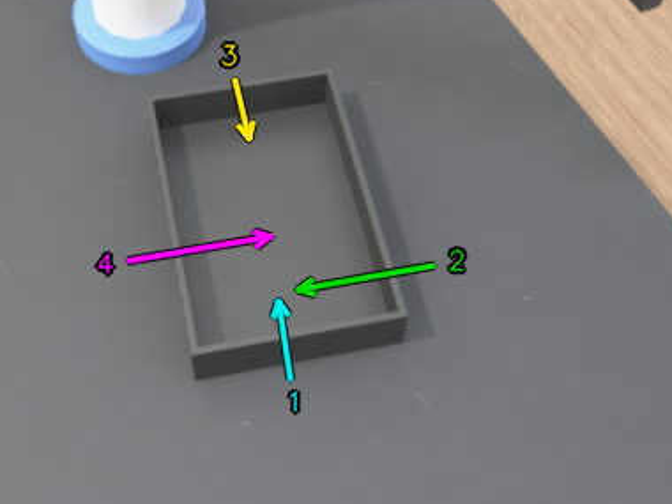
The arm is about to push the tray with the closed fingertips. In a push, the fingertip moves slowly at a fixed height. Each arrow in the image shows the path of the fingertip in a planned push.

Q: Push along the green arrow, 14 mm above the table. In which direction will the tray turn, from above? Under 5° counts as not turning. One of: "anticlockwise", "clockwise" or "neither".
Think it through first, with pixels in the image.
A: The push goes from (433, 265) to (298, 289).
In the image, it goes mostly left.
The center of mass is at (267, 220). Projected to the push's height, it's at (267, 215).
The push's line passes below the center of mass.
Pushing left, below the center of mass, turns it clockwise.
Answer: clockwise
